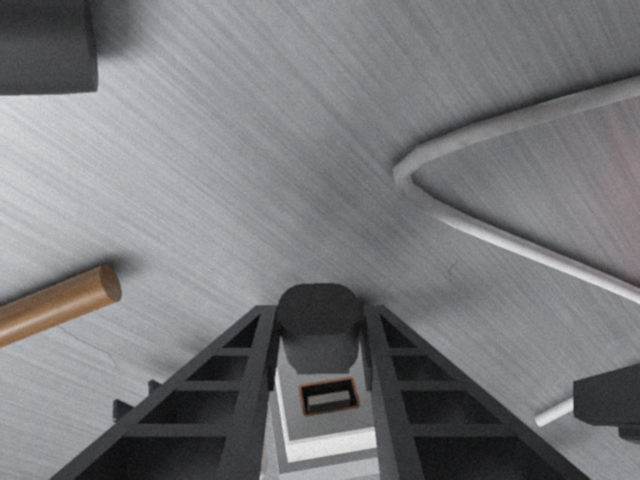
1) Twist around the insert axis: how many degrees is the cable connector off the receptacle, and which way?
10°, clockwise
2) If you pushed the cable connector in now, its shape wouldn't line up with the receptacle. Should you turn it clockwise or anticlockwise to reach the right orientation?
Turn it anticlockwise.
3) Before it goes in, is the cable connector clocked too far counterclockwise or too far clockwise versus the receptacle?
clockwise
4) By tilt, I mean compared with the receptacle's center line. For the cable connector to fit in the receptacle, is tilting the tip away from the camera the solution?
No
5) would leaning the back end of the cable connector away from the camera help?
yes
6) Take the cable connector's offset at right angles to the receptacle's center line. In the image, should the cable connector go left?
No
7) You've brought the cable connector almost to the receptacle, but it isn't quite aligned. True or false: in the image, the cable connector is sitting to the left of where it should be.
True
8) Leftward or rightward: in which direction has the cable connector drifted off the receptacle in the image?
Leftward
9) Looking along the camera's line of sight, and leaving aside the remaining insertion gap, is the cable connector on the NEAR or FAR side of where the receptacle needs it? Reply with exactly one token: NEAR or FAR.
FAR
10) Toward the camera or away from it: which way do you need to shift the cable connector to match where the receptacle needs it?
Toward
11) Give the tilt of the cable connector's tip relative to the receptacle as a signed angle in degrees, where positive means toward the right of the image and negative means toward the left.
+2°
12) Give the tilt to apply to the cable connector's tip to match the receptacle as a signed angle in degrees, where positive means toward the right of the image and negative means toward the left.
-2°
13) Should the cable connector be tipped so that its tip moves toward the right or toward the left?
Its tip should move toward the left.
